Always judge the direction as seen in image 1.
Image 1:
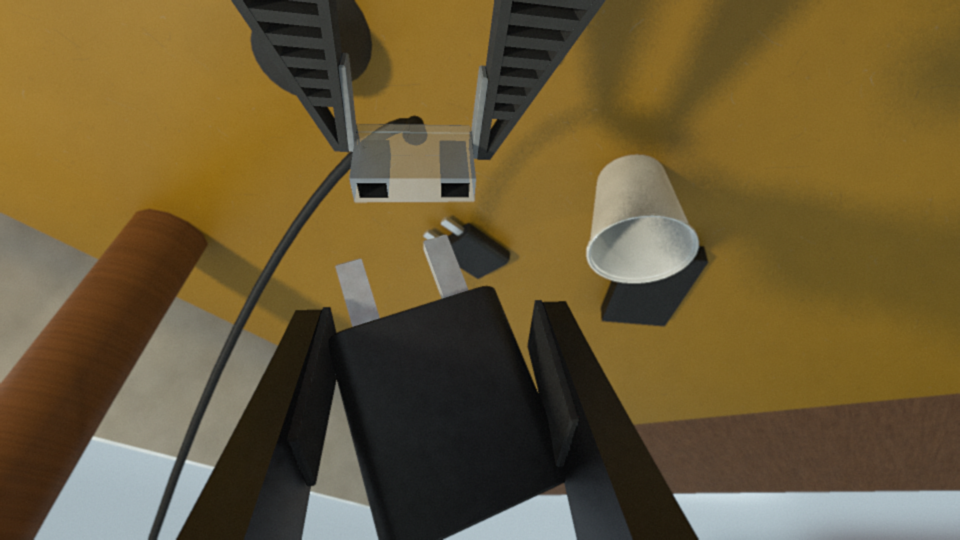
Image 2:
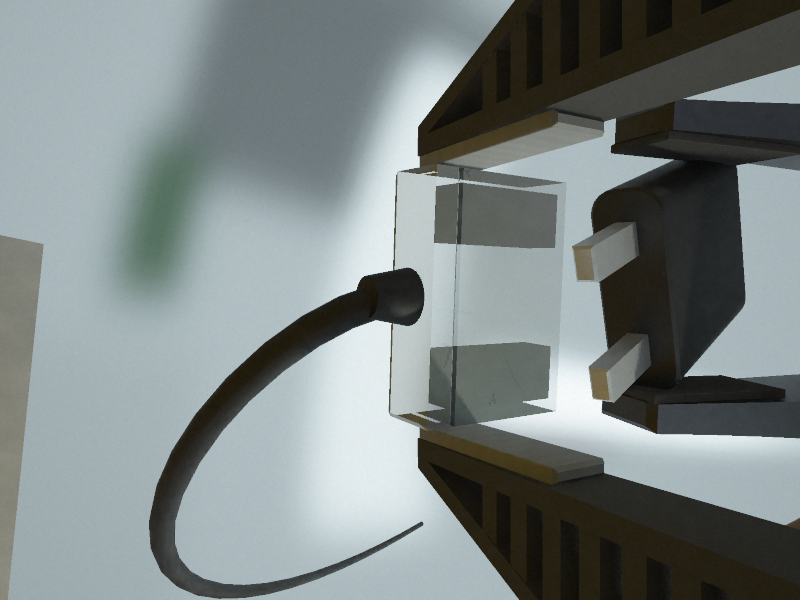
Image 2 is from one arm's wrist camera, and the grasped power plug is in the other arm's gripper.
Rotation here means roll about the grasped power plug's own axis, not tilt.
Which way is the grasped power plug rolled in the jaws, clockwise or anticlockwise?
clockwise
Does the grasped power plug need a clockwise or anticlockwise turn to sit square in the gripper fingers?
anticlockwise
